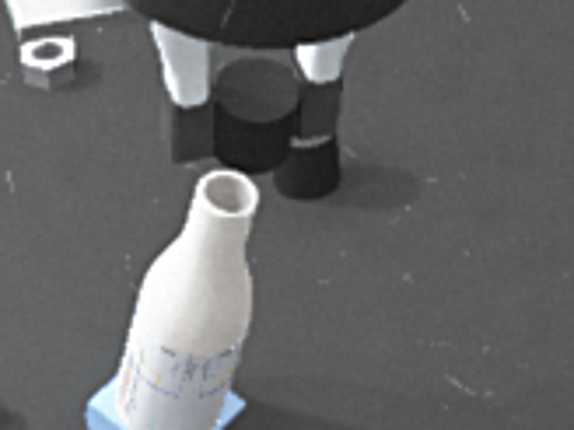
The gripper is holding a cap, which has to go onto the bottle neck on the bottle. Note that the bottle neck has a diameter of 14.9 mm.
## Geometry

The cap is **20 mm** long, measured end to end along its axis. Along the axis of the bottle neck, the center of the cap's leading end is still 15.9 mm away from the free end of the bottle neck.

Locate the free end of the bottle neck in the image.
(228, 193)

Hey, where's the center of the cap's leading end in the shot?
(250, 142)

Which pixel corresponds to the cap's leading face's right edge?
(290, 152)

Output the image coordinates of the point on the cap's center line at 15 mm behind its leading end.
(255, 103)

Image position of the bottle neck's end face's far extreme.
(234, 171)

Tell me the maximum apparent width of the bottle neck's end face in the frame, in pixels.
61 px

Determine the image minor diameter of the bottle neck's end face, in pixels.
45 px

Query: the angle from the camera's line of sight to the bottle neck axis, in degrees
41 degrees

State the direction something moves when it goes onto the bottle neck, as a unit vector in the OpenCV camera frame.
[-0.18, 0.68, 0.71]

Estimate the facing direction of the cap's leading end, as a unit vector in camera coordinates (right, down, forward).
[-0.08, 0.65, 0.75]

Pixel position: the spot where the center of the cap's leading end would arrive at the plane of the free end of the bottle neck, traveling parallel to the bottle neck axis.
(237, 185)

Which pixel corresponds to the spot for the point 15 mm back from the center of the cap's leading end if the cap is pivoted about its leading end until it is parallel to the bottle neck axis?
(262, 101)

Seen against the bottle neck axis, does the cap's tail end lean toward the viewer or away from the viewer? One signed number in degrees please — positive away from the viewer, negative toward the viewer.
-4

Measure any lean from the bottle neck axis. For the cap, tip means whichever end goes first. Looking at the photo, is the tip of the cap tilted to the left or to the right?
To the right.

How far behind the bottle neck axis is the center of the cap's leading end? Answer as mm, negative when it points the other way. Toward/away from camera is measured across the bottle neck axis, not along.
3.5
